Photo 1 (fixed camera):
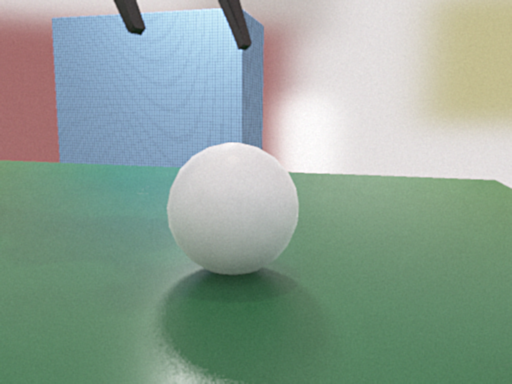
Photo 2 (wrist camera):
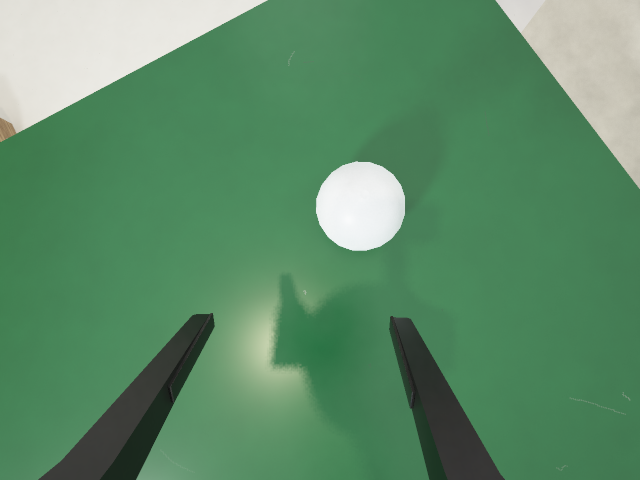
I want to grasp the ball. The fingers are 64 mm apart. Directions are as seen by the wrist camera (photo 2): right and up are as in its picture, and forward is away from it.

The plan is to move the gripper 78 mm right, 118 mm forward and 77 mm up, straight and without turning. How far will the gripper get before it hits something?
About 92 mm

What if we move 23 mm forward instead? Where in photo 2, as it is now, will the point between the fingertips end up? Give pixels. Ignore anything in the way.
(304, 308)

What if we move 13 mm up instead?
(301, 284)
